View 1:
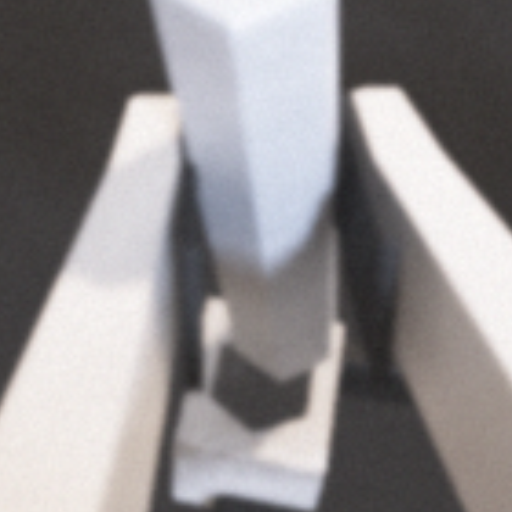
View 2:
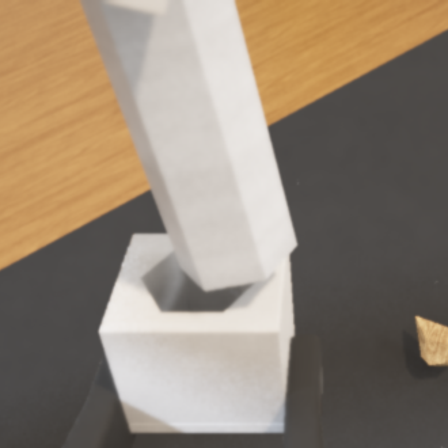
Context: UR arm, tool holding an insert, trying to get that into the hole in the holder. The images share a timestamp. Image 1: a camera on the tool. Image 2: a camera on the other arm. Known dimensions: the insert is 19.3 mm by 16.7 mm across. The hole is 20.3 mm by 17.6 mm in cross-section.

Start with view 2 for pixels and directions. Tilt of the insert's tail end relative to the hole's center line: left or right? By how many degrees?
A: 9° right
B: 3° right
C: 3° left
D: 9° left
D

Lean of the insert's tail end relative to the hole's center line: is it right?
No

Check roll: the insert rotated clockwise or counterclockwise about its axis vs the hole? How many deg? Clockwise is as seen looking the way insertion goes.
4° counterclockwise

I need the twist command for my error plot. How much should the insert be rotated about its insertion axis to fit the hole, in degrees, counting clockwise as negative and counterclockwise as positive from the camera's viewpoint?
-4°

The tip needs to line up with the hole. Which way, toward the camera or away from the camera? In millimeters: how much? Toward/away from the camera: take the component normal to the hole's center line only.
3.9 mm away

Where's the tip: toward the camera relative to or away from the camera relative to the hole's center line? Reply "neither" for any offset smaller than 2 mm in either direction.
Toward

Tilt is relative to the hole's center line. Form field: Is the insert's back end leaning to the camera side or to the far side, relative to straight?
The back end leans 8° to the far side.
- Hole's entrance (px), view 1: (262, 380)
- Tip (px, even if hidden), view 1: (285, 328)
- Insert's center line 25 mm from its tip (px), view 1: (279, 274)
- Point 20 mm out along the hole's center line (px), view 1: (271, 324)
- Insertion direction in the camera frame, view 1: [-0.04, 0.67, 0.74]
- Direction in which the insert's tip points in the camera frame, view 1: [0.09, 0.55, 0.83]
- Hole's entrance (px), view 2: (200, 277)
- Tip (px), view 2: (239, 258)
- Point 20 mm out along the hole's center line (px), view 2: (182, 175)
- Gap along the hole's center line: 6.1 mm
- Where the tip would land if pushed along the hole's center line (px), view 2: (242, 286)
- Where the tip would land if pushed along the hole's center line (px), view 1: (282, 345)

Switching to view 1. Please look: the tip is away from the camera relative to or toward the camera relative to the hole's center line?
Away

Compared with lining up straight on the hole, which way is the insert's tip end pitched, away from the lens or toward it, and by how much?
Away from the lens, 10°
